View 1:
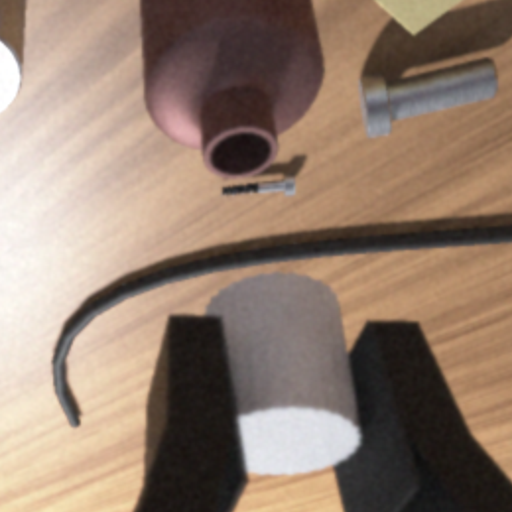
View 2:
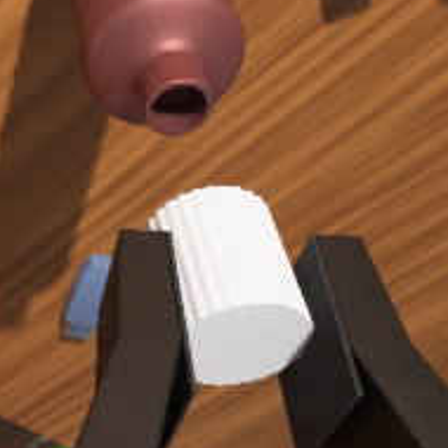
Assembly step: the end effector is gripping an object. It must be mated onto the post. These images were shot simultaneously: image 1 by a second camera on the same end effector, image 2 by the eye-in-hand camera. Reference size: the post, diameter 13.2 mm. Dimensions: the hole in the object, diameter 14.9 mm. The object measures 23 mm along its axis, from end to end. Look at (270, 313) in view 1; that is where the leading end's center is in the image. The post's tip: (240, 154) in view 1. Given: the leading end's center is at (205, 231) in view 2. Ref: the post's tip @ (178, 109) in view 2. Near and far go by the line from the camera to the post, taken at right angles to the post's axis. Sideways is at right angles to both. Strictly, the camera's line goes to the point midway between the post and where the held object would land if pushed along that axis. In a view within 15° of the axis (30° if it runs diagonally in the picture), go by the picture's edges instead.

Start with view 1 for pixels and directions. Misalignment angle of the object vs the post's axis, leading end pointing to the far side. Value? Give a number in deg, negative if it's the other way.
3
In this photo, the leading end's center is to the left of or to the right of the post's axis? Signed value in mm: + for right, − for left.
1.6
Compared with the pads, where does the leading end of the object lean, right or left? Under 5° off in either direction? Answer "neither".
neither
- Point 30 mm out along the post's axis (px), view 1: (257, 292)
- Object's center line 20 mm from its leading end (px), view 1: (281, 424)
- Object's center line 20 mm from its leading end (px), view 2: (235, 329)
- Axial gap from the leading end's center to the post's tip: 33.9 mm
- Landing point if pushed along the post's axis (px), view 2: (170, 109)
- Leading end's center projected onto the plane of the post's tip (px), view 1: (249, 154)
